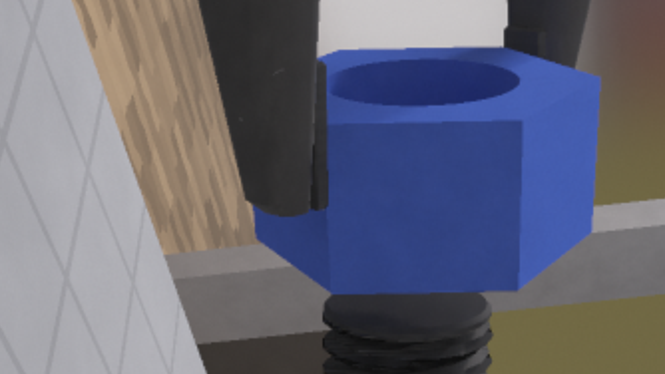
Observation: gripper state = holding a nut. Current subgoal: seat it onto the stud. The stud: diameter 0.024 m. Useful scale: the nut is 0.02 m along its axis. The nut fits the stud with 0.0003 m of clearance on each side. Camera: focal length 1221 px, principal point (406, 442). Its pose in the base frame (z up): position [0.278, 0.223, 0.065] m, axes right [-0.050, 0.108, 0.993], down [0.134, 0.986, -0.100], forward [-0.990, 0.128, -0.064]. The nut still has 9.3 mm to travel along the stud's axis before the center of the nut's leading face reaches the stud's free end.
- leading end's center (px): (423, 237)
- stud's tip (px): (407, 301)
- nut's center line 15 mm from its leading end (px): (421, 124)
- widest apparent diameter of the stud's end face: 159 px
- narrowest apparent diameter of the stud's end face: 49 px
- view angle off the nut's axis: 70°
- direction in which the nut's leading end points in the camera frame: [0.02, 0.87, 0.49]
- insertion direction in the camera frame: [-0.01, 0.91, 0.41]
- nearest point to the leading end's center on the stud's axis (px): (408, 234)
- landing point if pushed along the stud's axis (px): (422, 304)
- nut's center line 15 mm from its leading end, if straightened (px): (425, 122)
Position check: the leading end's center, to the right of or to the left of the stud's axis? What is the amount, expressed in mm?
2 mm right
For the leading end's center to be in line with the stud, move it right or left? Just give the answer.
left
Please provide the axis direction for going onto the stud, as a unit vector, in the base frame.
[-0.29, 0.95, -0.13]
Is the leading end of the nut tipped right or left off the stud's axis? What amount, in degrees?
2° right
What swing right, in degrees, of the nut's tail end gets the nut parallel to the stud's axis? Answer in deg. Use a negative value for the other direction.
2
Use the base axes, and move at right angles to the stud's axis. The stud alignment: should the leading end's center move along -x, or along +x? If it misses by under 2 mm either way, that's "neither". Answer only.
neither
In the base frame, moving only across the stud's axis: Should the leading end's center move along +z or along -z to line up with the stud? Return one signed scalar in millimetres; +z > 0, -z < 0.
-2
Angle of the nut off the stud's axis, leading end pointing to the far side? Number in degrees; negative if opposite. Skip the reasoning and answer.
5
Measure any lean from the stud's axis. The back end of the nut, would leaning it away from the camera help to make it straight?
Yes
